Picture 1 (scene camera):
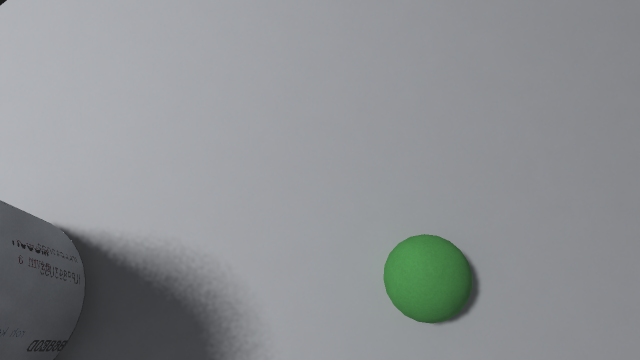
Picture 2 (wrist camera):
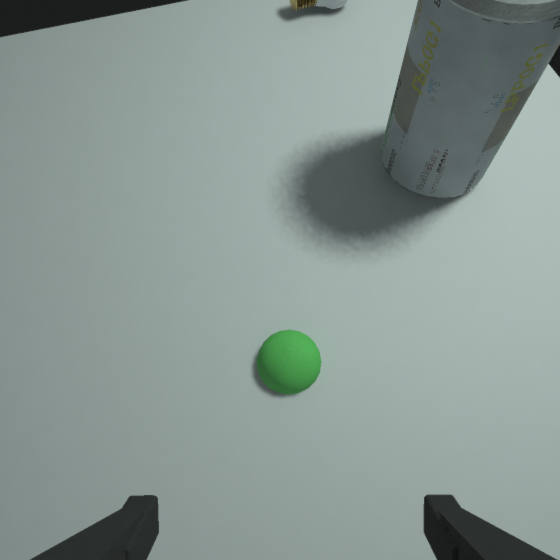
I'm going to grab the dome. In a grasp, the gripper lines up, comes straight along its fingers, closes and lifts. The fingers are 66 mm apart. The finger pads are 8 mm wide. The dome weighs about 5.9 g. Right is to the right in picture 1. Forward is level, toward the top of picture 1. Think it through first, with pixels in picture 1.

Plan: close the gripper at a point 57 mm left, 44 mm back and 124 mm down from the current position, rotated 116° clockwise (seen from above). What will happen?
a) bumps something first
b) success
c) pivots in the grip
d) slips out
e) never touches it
Open fingertips: (337, 303) and (486, 268)
Their height above the table: -17 mm
Way in: a finger hits the table at (345, 341).
Answer: a
